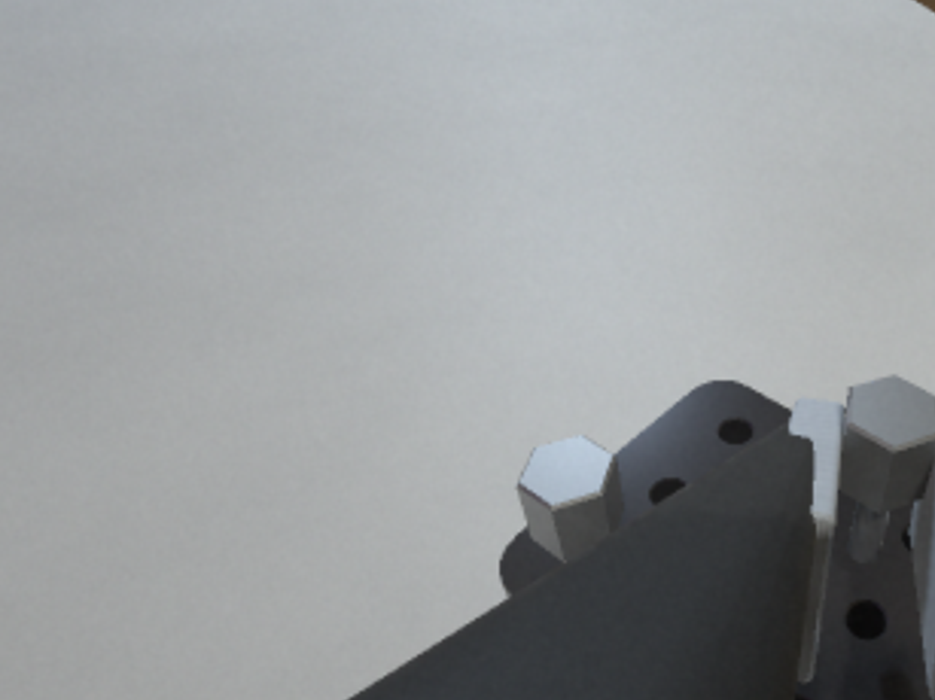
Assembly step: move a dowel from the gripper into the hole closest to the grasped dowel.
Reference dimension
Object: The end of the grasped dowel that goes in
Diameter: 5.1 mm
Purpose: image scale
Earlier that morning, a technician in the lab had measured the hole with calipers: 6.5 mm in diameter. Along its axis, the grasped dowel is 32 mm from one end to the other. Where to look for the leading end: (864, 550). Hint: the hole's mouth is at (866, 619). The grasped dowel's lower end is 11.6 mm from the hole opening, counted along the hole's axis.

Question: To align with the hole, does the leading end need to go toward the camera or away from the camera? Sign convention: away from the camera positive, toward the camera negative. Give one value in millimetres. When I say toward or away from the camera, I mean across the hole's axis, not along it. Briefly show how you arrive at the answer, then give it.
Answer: Leading end at (864, 550), hole at (866, 619)
Gap along the axis ≈ 11.6 mm
Pushed straight in, it lands at (855, 590)
Its miss has a component of 25.9 px away from the camera
Scale that way ≈ 5.49 px/mm
Offset = 25.9 / 5.49 = 4.7 mm
Answer: -4.7
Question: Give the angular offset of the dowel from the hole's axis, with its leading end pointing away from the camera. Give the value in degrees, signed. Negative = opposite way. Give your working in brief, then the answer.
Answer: If it were straight, the dowel would be seen about 34° from end-on
It's seen about 34° from end-on
Its top leans 34 - 34 = 0°
Answer: 0
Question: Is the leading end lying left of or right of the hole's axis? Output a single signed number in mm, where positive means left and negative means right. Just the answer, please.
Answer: +2.8
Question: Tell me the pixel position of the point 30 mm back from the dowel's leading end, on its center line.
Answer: (892, 419)
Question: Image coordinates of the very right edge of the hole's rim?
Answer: (886, 624)
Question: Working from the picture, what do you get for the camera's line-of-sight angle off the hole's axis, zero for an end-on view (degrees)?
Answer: 30°
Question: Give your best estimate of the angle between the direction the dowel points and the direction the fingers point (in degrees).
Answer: 63°
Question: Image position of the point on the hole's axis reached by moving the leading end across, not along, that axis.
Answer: (875, 581)
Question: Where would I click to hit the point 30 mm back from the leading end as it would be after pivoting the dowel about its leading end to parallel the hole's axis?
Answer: (892, 419)
